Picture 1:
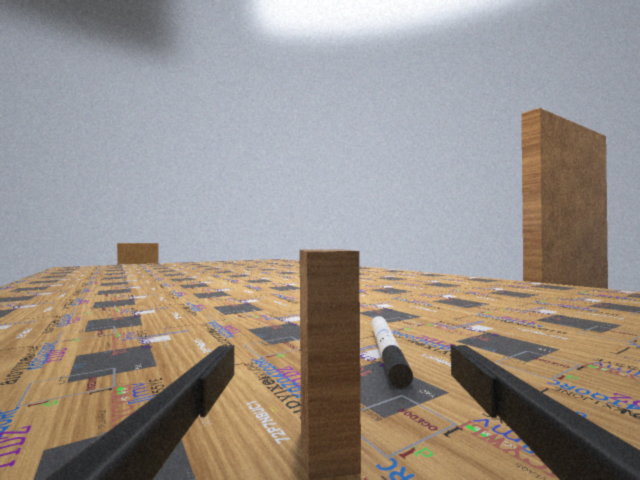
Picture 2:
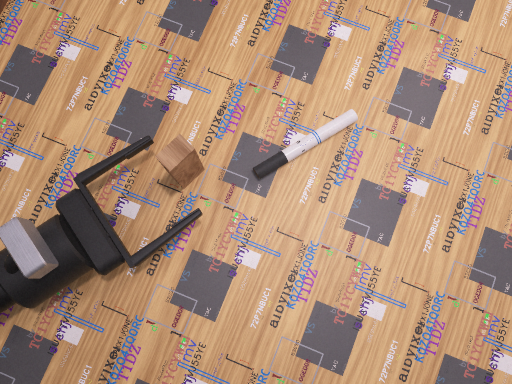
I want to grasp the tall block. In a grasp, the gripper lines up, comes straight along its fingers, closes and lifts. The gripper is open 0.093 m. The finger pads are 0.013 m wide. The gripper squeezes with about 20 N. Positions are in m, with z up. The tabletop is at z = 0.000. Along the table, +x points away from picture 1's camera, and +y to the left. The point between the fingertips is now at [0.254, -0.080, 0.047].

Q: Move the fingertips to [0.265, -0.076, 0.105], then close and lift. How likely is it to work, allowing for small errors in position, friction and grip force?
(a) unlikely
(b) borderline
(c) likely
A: a
